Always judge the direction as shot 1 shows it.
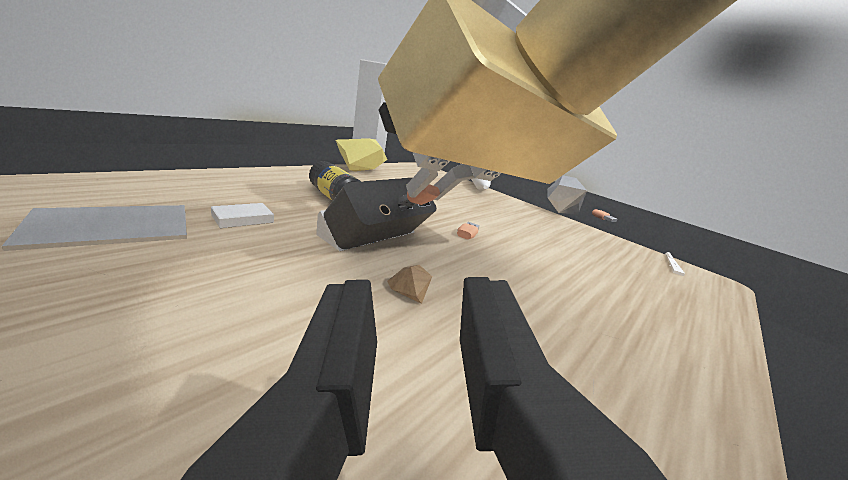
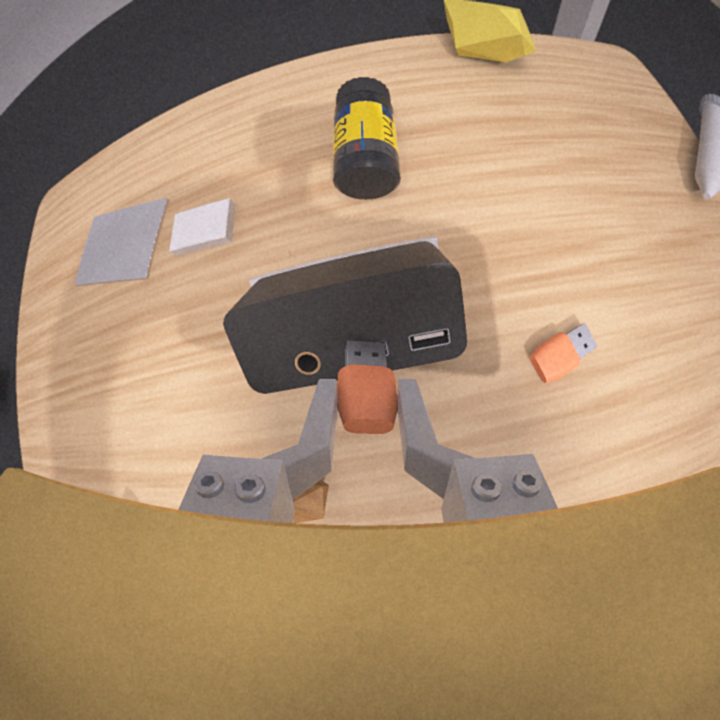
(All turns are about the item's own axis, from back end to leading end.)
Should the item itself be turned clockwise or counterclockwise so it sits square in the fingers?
counterclockwise
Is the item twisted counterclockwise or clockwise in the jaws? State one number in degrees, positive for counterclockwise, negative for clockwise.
-8
